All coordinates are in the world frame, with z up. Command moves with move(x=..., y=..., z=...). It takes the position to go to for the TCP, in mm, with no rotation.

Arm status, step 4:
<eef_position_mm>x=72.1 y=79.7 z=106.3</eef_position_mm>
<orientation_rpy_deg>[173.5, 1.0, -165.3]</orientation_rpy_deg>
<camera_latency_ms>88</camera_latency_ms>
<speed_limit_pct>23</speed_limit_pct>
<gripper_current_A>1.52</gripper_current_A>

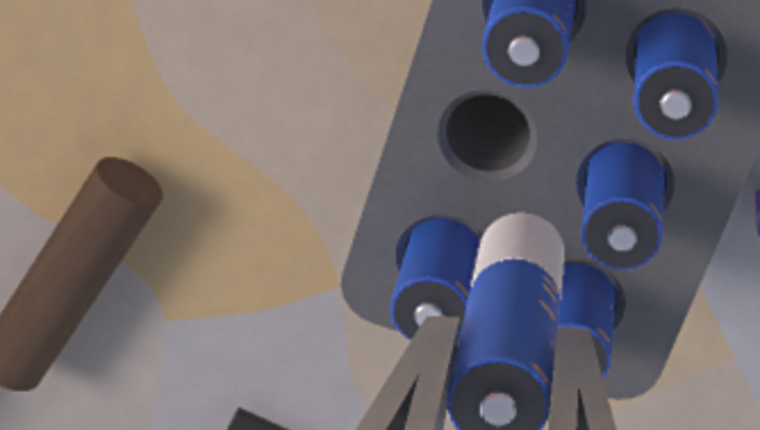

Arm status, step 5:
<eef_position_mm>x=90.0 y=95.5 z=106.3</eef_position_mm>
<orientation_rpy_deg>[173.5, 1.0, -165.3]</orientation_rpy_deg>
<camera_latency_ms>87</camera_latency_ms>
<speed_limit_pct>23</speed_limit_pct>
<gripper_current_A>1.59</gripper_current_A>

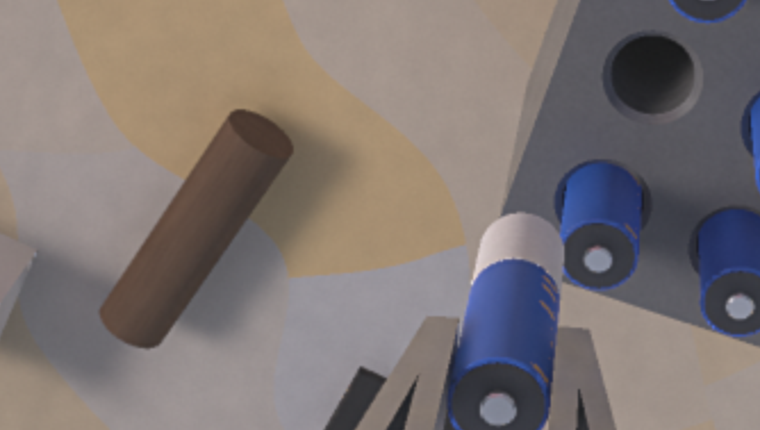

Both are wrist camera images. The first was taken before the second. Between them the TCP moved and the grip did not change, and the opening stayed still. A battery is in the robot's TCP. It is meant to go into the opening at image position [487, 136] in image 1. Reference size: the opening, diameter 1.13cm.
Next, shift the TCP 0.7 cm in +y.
move(x=90.0, y=102.5, z=106.3)
